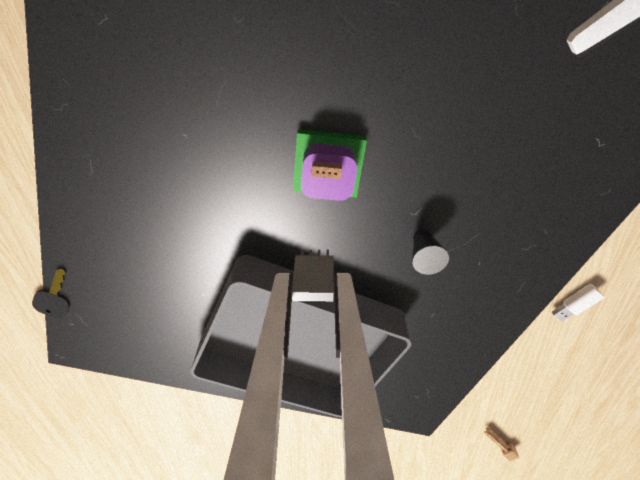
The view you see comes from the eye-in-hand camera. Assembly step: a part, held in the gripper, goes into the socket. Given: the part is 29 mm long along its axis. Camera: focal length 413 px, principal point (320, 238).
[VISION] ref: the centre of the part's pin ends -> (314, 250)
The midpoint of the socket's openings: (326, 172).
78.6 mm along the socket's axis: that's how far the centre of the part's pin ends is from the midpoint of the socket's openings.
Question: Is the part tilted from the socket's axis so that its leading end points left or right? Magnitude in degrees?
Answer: 1° right
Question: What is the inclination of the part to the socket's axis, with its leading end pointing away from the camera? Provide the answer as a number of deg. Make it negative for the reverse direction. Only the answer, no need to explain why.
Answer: 2
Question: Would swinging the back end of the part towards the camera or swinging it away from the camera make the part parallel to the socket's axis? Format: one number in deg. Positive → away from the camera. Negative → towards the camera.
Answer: 2
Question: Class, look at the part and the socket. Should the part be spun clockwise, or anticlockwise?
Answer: clockwise
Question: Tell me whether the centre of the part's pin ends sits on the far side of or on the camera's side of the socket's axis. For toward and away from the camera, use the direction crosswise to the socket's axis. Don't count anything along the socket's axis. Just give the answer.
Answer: Camera's side
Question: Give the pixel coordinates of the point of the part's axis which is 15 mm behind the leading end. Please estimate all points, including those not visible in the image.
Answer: (313, 272)
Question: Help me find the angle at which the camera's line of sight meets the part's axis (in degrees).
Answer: 35
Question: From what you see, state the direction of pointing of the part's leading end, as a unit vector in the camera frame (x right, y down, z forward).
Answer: [0.01, -0.55, 0.83]
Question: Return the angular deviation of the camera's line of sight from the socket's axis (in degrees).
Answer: 26
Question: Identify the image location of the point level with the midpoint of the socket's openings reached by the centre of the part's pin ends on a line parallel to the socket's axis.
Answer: (316, 168)
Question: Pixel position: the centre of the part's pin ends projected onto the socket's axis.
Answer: (328, 256)
